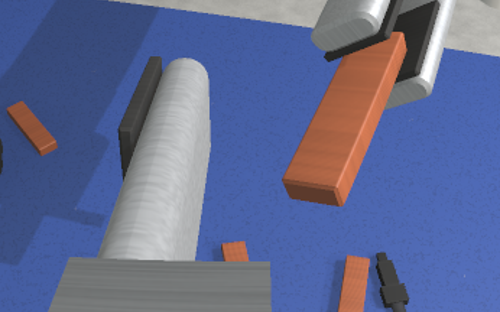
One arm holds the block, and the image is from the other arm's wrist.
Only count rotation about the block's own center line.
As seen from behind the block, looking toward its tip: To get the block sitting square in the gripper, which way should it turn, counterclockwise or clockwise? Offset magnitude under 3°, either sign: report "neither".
clockwise
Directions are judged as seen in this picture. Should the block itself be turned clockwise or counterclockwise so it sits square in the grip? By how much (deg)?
counterclockwise, 25.5°
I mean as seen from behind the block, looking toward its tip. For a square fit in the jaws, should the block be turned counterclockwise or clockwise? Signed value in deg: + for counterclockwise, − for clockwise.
-25.5
